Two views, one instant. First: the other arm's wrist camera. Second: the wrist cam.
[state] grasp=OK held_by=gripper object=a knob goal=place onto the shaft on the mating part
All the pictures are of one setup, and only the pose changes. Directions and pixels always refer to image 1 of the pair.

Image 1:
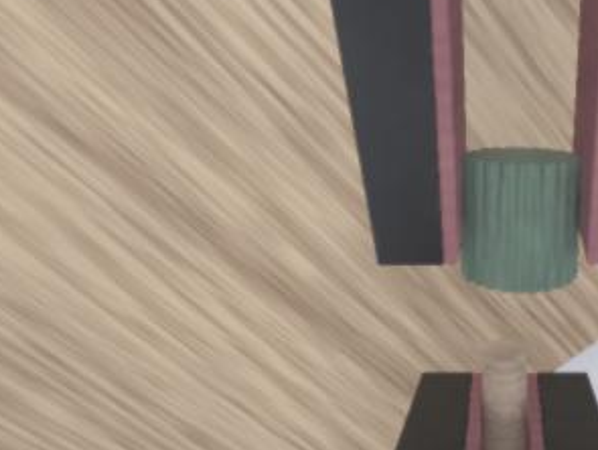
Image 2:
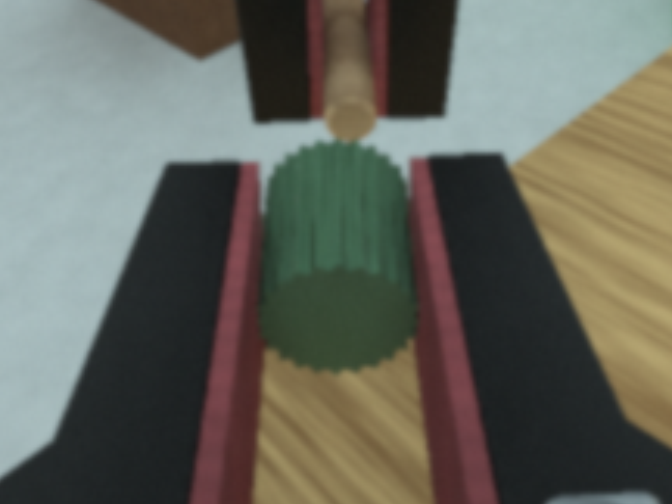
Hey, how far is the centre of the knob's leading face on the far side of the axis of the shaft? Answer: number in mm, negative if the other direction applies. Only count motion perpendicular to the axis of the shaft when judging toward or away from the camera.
+0.5

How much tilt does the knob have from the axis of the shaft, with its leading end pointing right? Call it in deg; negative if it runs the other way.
-1

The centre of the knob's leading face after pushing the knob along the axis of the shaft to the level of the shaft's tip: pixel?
(518, 347)

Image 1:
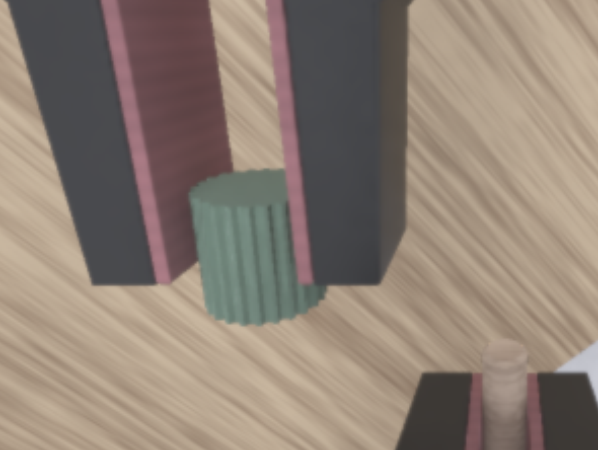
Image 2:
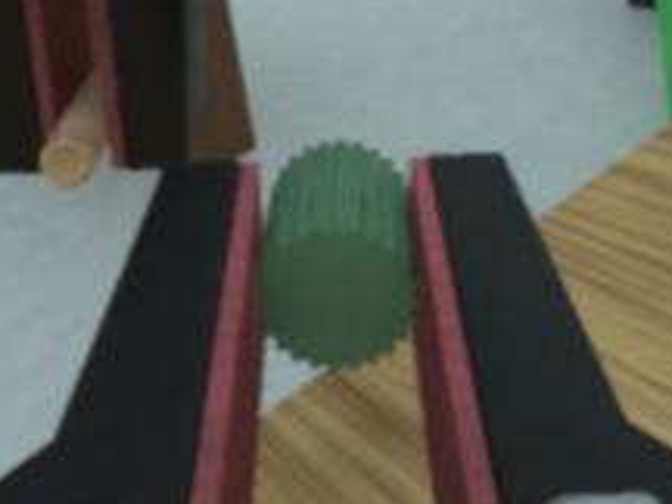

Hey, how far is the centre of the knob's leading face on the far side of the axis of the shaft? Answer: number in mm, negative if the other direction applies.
+8.4

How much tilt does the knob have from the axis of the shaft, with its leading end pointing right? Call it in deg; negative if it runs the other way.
-3

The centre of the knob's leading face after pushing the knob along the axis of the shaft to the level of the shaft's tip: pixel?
(276, 345)
